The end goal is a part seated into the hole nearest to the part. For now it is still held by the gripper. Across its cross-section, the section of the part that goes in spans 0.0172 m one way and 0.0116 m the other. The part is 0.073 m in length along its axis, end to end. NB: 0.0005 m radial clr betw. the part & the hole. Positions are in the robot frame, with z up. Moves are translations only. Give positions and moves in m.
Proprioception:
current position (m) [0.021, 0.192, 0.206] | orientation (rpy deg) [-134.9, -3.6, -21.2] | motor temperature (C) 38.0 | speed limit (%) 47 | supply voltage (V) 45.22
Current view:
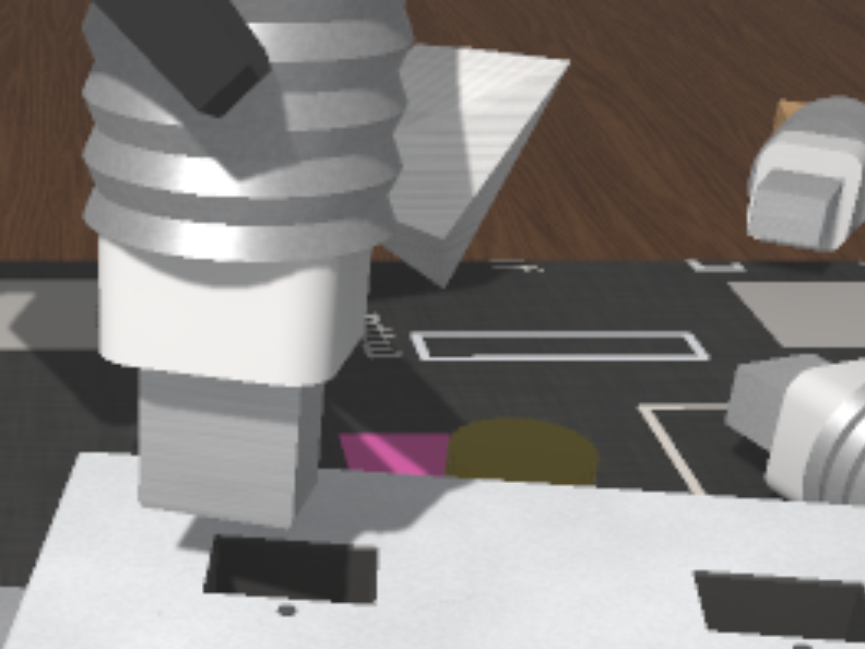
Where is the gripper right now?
[0.021, 0.192, 0.206]
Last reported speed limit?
47%
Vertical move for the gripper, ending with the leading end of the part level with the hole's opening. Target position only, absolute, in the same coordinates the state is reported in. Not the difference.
[0.021, 0.192, 0.198]
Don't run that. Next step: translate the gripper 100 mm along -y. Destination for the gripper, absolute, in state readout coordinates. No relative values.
[0.021, 0.092, 0.206]
